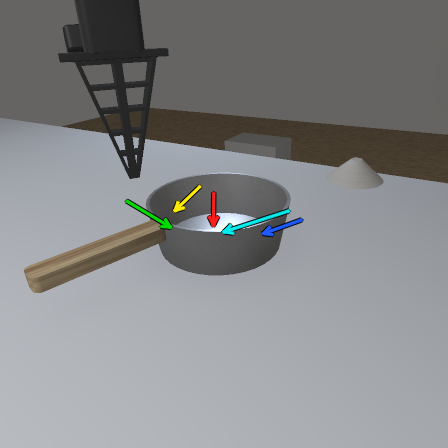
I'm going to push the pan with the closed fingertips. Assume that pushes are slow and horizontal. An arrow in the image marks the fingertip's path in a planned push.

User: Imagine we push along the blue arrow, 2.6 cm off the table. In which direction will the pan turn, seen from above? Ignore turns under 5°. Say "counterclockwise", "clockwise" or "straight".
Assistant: clockwise

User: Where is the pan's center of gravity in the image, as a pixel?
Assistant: [214, 227]
